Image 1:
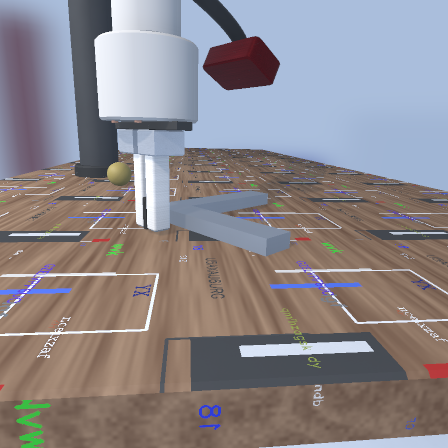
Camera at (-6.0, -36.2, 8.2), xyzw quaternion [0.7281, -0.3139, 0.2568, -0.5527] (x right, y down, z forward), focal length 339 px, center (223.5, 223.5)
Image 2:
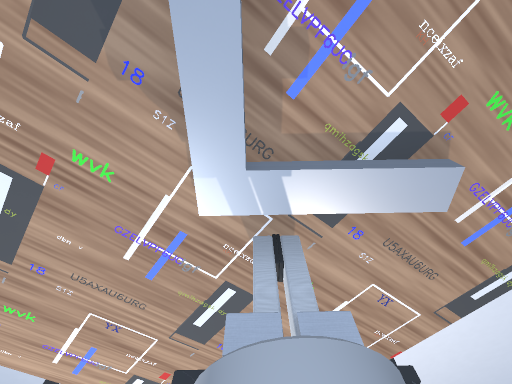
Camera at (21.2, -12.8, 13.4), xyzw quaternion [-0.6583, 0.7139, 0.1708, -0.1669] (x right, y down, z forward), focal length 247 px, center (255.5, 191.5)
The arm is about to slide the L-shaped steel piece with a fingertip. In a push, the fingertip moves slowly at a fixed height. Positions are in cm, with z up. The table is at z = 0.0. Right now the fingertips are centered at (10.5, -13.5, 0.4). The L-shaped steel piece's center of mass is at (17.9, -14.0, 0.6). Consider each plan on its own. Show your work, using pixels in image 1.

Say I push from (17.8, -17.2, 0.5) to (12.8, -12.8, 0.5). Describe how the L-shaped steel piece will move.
Center of mass: (218, 212)
Path: (242, 220) to (169, 220)
Looking along the push, its line passes 2.5 cm left of the center of mass.
Pushing on the left turns it clockwise.
Answer: It slides, and turns clockwise by about 20° (seen from above).

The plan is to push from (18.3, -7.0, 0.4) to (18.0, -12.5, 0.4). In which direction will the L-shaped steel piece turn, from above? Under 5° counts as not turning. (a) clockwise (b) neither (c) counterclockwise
Center of mass: (218, 212)
Path: (175, 203) to (207, 212)
Looking along the push, its line passes 0.1 cm right of the center of mass.
That leaves almost no lever to turn it.
Answer: b
